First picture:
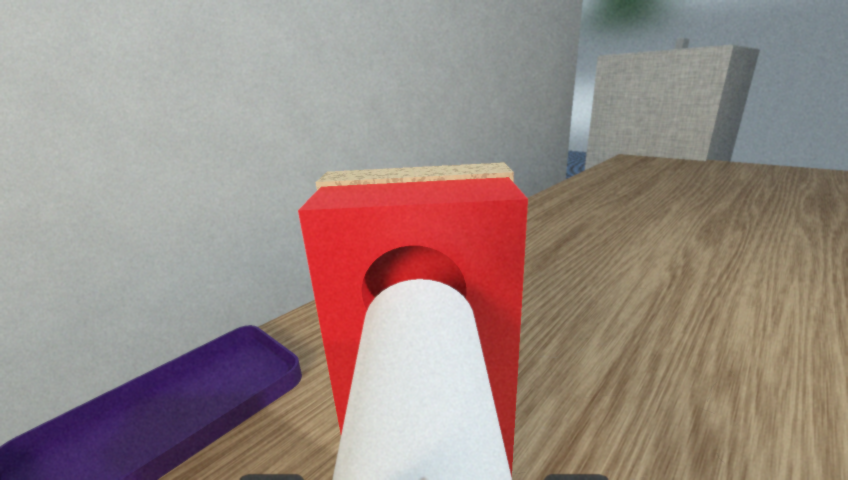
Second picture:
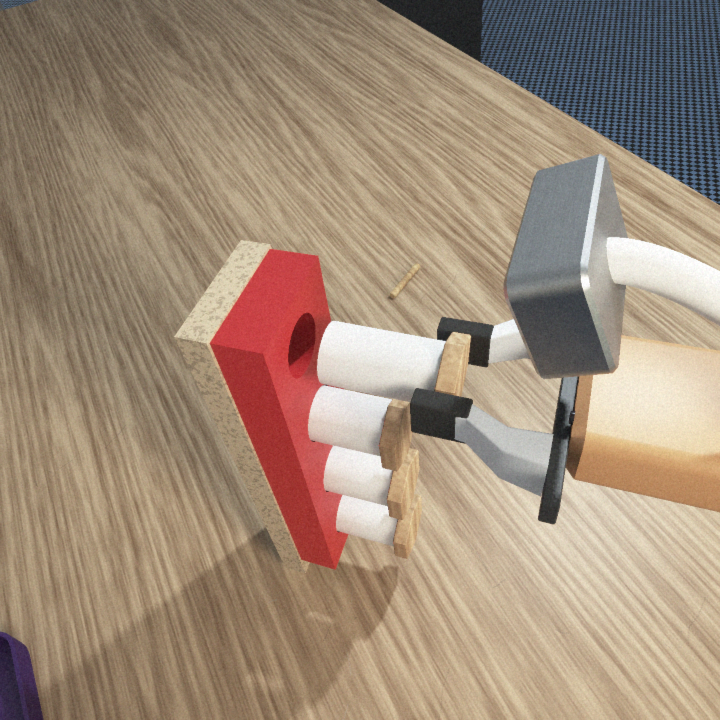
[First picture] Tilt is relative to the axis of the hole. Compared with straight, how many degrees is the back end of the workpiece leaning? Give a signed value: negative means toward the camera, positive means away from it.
+2°
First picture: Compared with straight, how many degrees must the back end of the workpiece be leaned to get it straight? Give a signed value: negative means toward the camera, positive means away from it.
-2°
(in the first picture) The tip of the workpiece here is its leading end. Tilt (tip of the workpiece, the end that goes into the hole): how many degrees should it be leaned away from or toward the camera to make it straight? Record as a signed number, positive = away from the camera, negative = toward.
2°
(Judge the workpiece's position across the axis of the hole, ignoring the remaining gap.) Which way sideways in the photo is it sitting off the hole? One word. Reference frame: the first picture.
right
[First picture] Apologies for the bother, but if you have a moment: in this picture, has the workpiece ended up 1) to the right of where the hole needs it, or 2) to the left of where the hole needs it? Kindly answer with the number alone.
1
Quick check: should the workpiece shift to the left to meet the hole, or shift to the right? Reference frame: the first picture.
It should shift to the left.
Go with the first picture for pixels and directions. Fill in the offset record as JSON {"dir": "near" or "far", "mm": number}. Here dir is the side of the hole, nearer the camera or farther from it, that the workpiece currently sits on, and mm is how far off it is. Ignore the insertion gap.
{"dir": "far", "mm": 3}
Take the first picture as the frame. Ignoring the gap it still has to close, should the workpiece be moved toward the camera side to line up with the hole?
Yes
